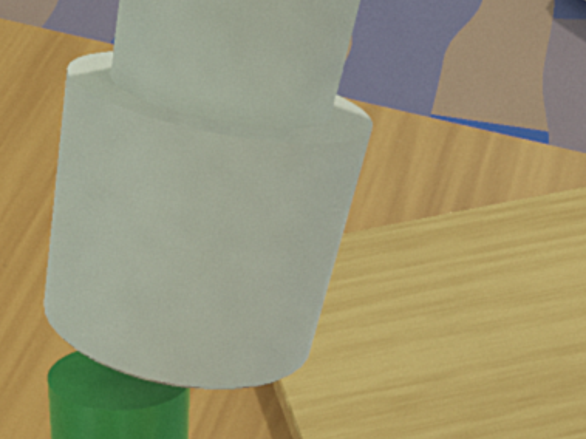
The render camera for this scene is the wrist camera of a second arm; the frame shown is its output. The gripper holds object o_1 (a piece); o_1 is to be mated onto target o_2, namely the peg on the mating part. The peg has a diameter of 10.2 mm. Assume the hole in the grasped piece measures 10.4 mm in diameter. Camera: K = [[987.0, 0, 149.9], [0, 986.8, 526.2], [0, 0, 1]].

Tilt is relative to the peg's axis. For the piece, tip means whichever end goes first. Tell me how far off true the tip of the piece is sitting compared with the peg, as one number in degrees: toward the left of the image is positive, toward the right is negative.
8°
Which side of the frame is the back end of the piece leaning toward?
Right
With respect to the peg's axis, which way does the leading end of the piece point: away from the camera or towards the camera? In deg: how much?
1 deg away
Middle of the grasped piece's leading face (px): [177, 324]
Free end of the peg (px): [119, 375]
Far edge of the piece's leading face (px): [175, 272]
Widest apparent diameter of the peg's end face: 143 px
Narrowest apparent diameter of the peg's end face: 66 px
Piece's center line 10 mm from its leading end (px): [205, 177]
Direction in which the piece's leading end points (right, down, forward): [-0.16, 0.79, 0.59]
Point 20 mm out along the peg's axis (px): [115, 69]
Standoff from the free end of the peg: 4 mm
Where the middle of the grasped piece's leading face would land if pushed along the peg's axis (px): [176, 376]
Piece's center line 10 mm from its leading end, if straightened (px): [181, 175]
